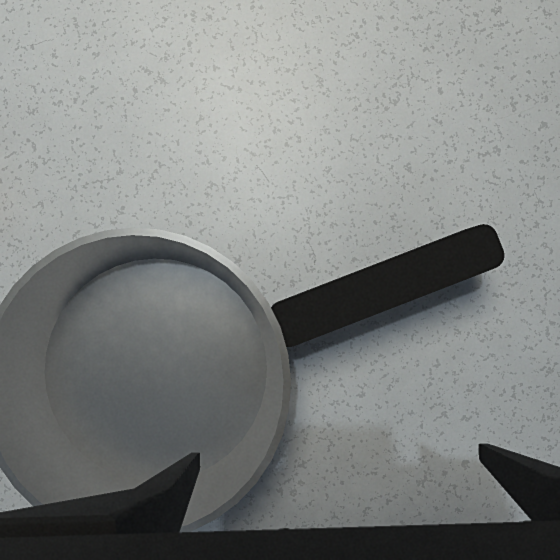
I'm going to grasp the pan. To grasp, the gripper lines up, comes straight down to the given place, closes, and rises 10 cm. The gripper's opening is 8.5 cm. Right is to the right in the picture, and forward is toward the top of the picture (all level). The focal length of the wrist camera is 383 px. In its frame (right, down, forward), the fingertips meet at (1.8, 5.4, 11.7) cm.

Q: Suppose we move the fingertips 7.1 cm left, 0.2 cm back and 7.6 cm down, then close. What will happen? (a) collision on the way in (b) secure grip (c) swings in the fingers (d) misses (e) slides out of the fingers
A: d
